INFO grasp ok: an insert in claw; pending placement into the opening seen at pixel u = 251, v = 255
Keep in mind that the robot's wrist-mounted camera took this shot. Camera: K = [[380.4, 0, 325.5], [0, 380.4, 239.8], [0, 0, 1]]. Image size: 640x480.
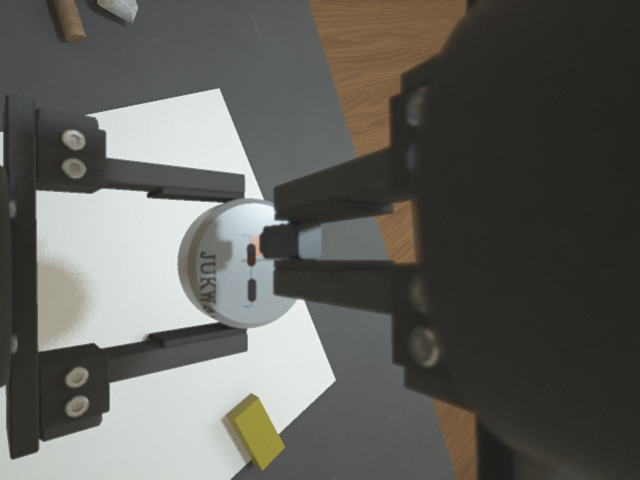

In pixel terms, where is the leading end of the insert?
[261, 243]
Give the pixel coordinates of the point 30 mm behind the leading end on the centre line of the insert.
[308, 240]
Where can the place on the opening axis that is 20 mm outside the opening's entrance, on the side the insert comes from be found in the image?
[276, 256]
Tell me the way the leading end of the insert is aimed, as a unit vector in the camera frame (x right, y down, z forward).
[-0.57, 0.03, 0.82]
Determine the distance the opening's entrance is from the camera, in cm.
14.3 cm
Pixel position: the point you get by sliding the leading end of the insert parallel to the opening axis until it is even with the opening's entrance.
[247, 243]
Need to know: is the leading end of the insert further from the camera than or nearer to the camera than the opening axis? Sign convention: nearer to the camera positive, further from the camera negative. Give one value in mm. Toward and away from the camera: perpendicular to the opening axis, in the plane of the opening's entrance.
2
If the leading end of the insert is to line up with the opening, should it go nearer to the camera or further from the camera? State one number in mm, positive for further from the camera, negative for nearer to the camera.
2
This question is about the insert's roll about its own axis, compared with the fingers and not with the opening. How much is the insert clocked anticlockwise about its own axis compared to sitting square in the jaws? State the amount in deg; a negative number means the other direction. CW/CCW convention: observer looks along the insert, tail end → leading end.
0
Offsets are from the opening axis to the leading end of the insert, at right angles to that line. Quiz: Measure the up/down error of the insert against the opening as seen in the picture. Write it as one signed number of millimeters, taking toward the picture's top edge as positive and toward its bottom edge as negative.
+4 mm
